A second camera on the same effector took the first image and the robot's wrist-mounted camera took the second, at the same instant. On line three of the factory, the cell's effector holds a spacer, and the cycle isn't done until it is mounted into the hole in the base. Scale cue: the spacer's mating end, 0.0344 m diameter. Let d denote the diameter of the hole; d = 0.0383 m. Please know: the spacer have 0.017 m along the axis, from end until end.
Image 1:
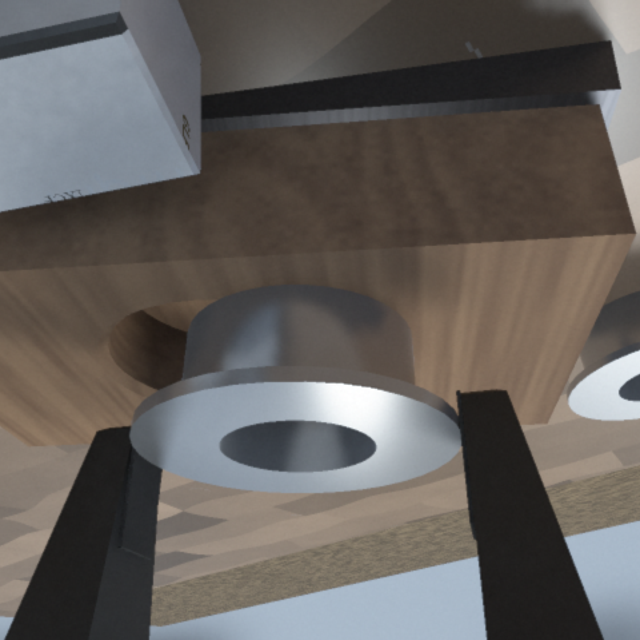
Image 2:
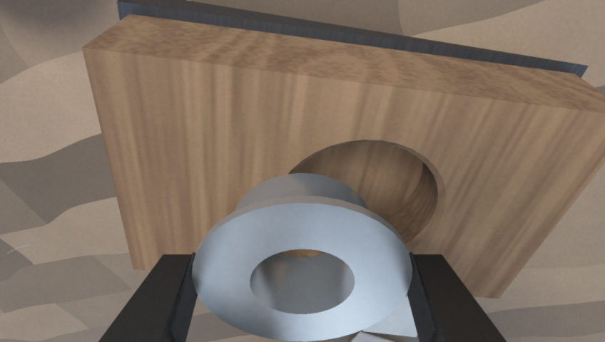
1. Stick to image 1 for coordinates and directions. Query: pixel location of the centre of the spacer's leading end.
(301, 344)
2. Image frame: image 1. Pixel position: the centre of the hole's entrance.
(227, 366)
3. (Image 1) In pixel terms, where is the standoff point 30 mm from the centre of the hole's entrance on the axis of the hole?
(213, 554)
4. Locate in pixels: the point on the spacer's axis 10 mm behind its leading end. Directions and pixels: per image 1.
(299, 404)
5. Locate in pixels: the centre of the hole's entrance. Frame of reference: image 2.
(359, 211)
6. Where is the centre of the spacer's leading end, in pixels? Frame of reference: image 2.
(301, 227)
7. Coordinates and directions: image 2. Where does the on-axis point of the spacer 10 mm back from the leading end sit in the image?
(302, 259)
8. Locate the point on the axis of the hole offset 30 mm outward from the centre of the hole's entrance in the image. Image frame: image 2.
(379, 328)
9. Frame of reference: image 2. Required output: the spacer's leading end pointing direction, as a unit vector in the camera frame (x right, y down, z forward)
[-0.01, -0.60, 0.80]
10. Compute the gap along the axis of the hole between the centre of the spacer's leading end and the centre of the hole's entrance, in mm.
0.4
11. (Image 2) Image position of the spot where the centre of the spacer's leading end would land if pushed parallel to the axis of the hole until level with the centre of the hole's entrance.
(301, 226)
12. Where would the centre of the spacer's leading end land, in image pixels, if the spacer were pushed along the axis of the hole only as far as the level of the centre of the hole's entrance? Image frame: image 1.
(301, 341)
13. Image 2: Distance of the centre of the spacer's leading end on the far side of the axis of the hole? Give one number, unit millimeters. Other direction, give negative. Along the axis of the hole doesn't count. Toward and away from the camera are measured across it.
3.8
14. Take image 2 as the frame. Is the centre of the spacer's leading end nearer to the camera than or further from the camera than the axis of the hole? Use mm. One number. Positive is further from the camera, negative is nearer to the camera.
3.8
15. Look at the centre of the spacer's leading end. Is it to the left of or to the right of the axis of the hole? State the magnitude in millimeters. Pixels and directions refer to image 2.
14.4 mm left
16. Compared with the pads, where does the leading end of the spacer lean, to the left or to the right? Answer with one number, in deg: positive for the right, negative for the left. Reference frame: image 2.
-1
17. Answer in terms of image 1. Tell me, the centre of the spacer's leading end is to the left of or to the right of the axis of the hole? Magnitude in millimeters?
11.4 mm right
